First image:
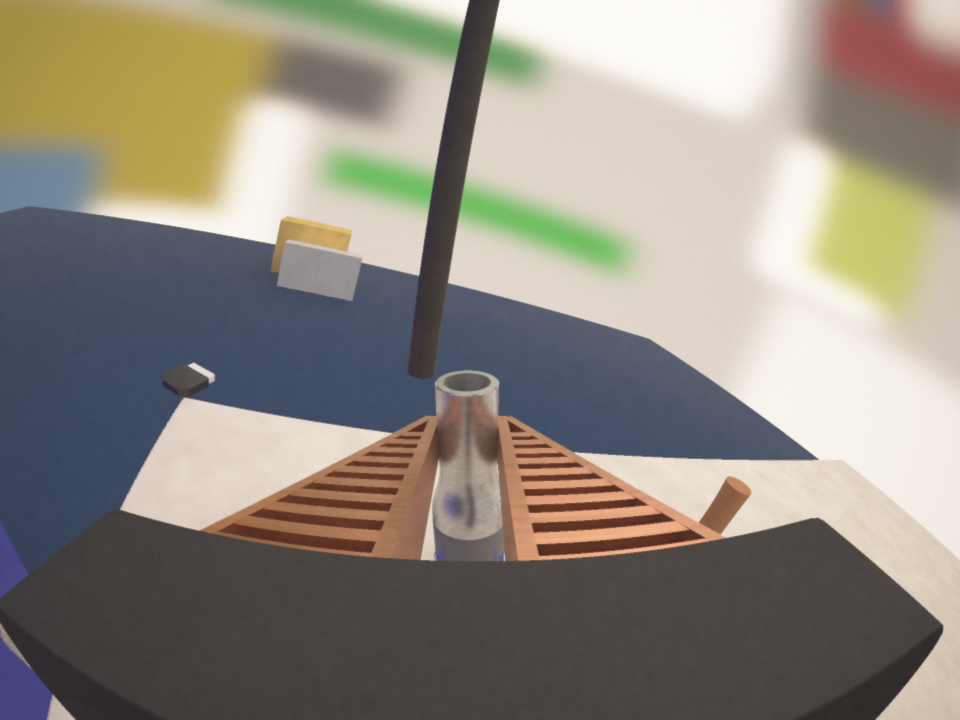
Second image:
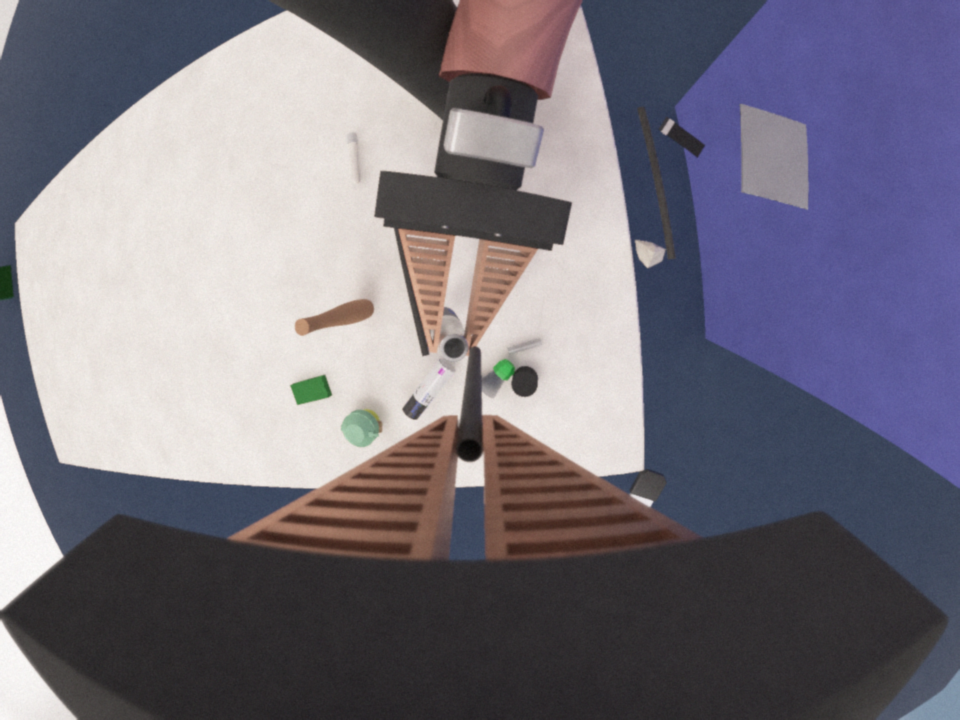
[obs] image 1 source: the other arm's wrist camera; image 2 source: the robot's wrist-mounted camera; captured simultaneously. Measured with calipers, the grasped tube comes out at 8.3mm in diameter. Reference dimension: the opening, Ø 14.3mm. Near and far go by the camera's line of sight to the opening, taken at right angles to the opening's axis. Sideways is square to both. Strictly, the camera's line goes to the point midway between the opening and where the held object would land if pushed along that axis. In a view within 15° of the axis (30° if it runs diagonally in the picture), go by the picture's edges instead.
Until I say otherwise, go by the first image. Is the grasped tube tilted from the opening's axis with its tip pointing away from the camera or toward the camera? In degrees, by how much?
Away, 4°

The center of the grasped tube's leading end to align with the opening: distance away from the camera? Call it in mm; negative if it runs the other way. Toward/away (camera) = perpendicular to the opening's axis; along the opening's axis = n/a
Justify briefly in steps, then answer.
The first image: tip at x=420, y=372, opening at x=467, y=381
The second image: tip at x=475, y=352, opening at x=454, y=348
Let g be the gap along the axis, d the offset away from the first image's camera, and s the offset to the right in the first image
s ≈ -13.8 mm
In the first image it looks 2.9 mm out along the axis: 0.92 g + 0.39 d + 0.02 s = 2.9
In the second image it looks 7.8 mm out along the axis: 0.27 g + 0.88 d - 0.39 s = 7.8
Solving: g = 2.6 mm, d = 1.9 mm
So: -1.9

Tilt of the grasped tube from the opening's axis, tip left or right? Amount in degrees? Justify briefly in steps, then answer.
Tip at x=420, y=372
50 mm back along its center line: x=445, y=203
If it were straight, that would be at x=414, y=201
The difference has a component of 30.9 px right
At about 3.71 px/mm, that's 30.9 / 3.71 = 8.3 mm
Its rear end leans asin(8.3 / 50) = 10° that way, so its tip points left
So: Left, 10°
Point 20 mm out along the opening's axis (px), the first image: x=466, y=316
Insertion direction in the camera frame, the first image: [0.00, 0.94, 0.34]
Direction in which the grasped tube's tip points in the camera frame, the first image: [-0.17, 0.91, 0.38]
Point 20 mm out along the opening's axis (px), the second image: x=457, y=356
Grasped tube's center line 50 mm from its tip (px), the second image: x=474, y=369
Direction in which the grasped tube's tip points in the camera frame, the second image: [0.00, -0.20, 0.98]
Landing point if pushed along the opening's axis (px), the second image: x=474, y=351
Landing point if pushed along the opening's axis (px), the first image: x=421, y=380

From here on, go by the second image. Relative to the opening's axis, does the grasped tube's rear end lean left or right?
Left
